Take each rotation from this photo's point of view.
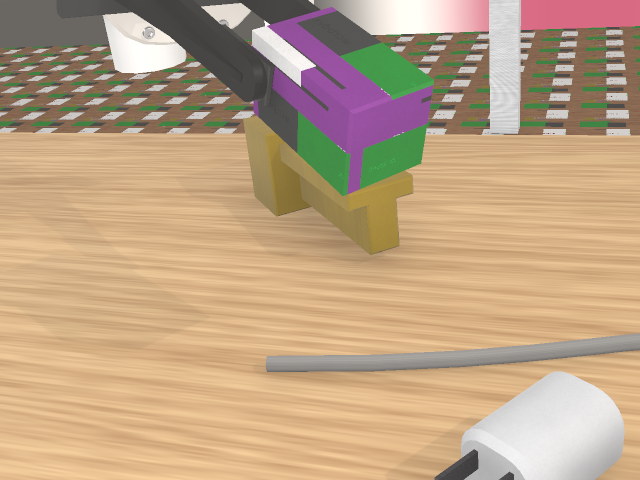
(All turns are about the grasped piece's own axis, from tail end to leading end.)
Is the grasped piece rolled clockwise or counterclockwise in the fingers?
counterclockwise

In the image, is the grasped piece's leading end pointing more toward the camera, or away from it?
toward
